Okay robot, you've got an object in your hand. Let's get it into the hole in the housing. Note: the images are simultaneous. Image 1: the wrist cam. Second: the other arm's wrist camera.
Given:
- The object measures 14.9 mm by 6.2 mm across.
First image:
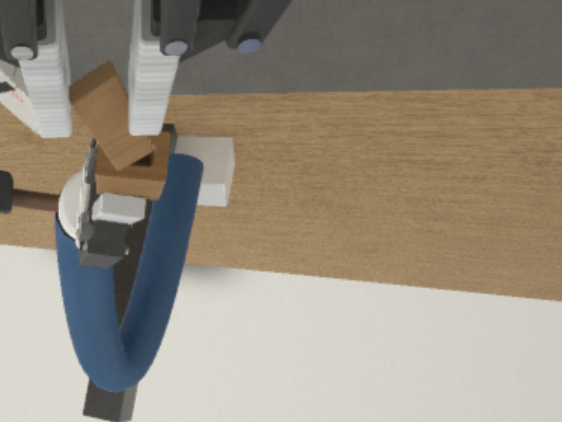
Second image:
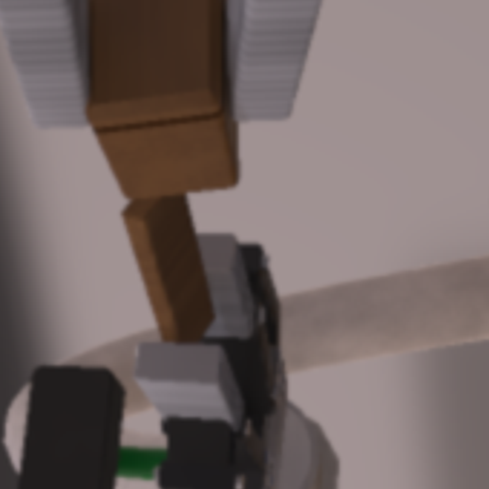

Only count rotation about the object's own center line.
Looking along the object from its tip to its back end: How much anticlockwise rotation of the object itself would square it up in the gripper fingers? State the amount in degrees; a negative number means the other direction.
21
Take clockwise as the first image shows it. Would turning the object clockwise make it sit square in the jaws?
Yes
